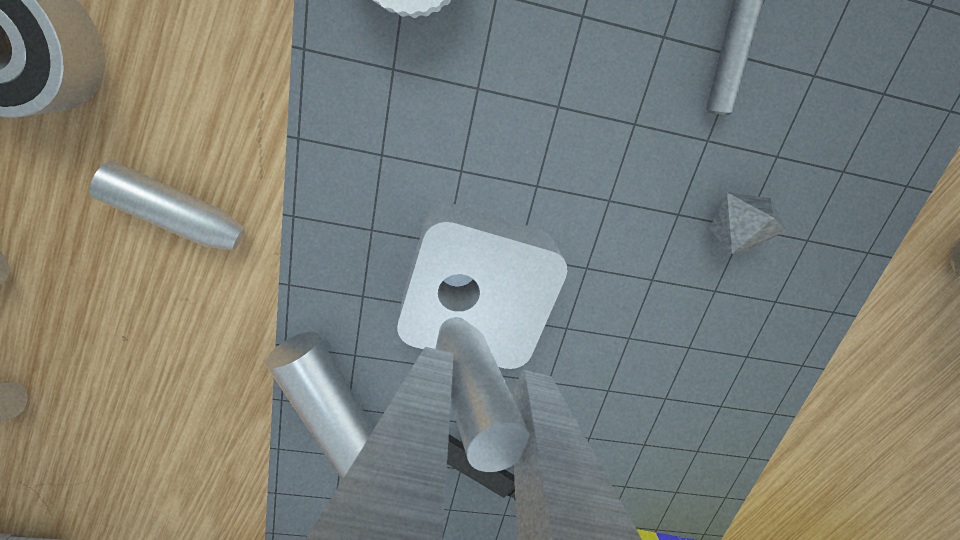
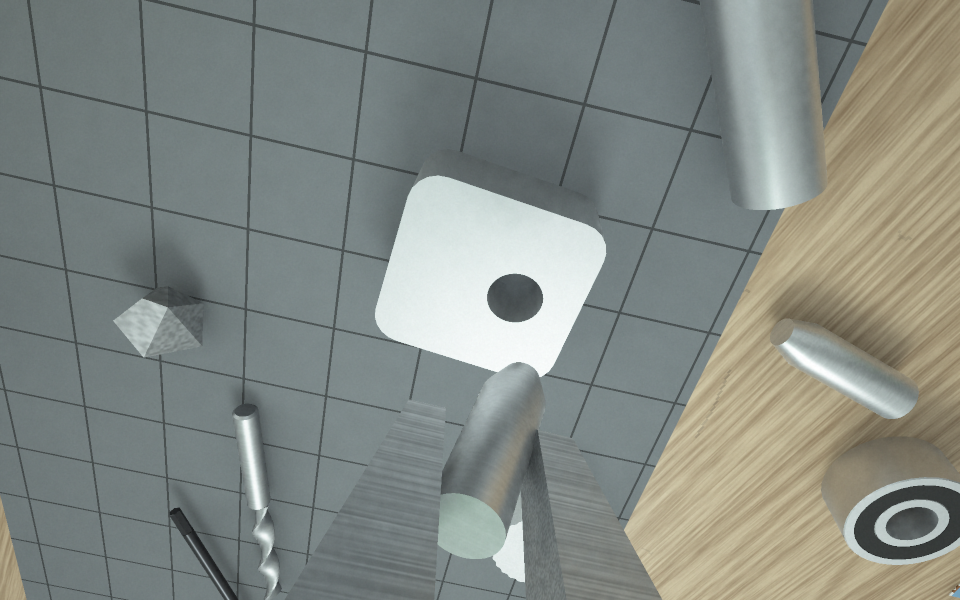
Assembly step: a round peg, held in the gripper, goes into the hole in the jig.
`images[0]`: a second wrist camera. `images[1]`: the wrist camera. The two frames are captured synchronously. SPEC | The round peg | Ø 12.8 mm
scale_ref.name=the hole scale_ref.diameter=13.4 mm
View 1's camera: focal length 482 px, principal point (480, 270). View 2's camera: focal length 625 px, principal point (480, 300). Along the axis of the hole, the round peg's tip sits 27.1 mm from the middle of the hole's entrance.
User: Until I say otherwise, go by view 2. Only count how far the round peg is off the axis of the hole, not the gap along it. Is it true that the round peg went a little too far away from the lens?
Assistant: Yes

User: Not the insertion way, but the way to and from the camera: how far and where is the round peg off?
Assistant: 3.2 mm too far from the camera

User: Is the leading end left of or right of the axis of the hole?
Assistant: right

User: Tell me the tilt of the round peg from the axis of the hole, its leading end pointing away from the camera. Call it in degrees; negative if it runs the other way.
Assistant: 3

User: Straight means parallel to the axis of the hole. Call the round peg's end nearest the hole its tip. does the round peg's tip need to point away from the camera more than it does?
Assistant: no

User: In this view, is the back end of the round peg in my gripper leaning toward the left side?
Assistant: Yes

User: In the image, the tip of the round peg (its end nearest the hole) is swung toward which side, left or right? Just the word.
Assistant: right
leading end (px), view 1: (454, 329)
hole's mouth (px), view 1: (458, 293)
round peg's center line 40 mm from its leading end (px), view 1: (498, 446)
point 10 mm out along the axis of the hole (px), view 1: (459, 308)
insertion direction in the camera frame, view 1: [-0.06, -0.41, 0.91]
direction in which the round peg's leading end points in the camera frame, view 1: [-0.26, -0.45, 0.85]
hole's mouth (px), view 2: (514, 298)
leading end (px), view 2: (521, 378)
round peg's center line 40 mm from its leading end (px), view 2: (464, 525)
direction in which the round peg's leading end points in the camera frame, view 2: [0.27, -0.43, 0.86]
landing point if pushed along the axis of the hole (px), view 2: (522, 310)
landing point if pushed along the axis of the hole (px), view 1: (452, 284)

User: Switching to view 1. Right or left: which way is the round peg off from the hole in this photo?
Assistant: It's off to the left.

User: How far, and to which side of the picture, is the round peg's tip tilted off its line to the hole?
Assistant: 11° to the left
